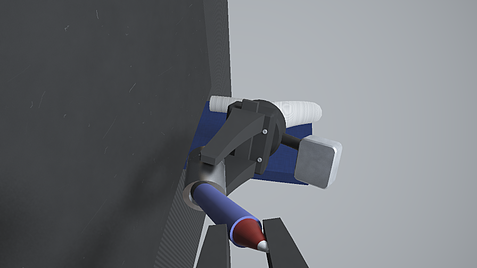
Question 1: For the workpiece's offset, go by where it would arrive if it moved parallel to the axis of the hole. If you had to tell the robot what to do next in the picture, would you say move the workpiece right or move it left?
I'd say move it right.

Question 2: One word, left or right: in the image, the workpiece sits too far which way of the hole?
left

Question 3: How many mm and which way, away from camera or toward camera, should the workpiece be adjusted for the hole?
14 mm away from the camera.

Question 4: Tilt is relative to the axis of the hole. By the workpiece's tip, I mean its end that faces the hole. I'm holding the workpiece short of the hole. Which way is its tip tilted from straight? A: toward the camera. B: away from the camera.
B

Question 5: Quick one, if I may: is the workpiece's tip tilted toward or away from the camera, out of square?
Away

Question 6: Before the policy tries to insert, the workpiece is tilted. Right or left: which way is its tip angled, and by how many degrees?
Left, 16 degrees
